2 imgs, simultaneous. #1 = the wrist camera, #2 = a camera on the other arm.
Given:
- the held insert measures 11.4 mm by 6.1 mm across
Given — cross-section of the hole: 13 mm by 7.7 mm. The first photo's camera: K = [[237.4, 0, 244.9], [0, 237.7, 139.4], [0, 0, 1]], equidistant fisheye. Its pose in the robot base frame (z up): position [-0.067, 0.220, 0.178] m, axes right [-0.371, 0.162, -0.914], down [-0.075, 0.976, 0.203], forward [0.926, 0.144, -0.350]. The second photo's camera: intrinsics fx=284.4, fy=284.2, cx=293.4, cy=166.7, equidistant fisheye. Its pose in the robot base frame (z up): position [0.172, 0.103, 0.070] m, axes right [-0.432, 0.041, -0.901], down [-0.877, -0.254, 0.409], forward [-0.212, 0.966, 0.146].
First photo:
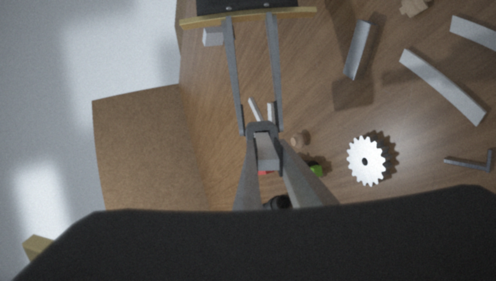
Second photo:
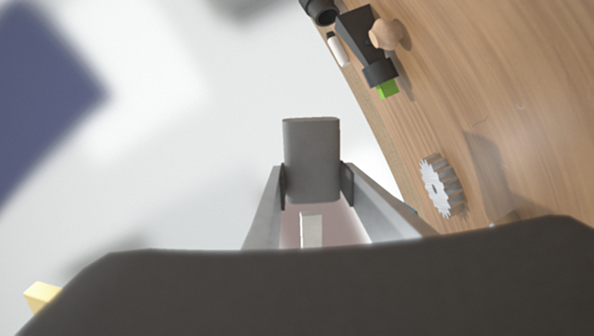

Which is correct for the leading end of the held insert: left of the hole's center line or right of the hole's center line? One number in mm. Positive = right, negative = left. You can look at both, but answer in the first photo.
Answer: -2.1

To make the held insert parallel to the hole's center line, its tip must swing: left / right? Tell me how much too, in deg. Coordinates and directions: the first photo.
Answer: 0°

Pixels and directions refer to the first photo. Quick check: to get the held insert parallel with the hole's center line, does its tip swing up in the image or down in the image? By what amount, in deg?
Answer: down, 4°
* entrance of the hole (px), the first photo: (262, 134)
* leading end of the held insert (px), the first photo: (261, 136)
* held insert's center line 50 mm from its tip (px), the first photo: (265, 152)
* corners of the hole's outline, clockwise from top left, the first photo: (255, 131), (269, 129), (270, 138), (256, 140)
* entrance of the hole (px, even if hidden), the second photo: (314, 198)
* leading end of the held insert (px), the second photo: (310, 213)
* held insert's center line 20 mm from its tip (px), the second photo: (311, 242)
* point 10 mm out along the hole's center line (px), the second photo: (314, 215)
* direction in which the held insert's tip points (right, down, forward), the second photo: [-0.04, -0.95, -0.32]
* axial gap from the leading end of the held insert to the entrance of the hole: 8.6 mm
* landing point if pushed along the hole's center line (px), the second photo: (310, 198)
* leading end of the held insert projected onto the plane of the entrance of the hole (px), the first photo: (260, 134)
